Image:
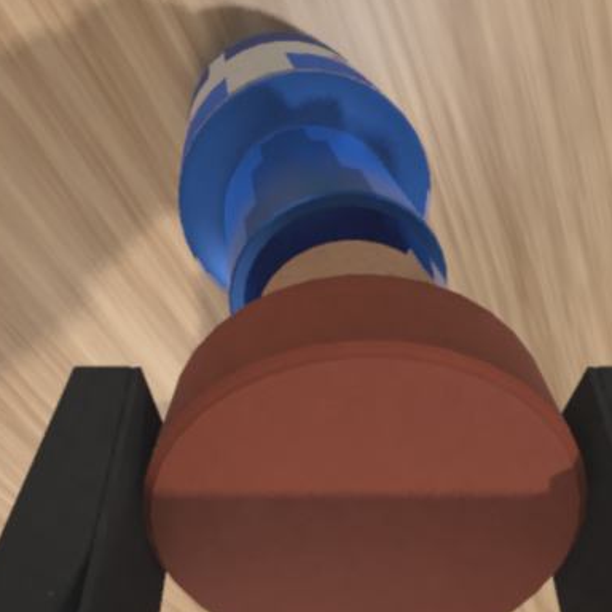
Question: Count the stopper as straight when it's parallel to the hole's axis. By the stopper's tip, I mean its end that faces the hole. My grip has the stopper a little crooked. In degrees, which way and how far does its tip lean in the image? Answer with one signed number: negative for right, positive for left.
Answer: -8°
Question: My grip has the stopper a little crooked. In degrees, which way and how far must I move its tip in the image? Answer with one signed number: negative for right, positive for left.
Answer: 8°
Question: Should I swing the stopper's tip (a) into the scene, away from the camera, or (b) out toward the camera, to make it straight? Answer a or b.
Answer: b
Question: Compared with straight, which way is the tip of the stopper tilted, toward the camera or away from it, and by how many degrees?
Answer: Away from the camera, 3°
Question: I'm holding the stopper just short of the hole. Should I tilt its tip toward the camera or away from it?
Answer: Toward the camera.
